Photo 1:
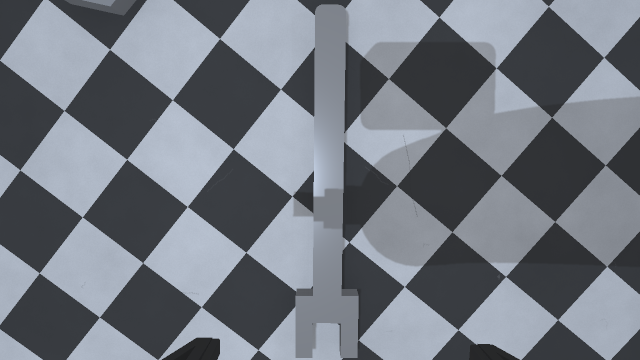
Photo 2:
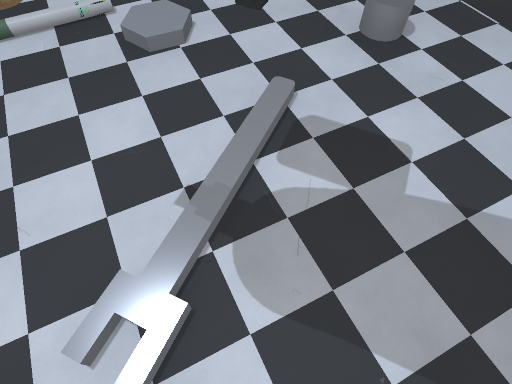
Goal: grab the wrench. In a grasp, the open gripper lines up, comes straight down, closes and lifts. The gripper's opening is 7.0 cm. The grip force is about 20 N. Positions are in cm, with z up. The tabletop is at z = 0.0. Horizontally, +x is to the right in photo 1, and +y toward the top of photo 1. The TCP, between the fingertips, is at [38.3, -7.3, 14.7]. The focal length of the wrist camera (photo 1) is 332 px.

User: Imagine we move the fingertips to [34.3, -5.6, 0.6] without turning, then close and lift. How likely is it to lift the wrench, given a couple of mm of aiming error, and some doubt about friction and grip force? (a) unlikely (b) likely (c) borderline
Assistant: a

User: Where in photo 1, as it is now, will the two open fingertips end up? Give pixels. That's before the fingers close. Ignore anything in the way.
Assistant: [220, 202] and [321, 205]
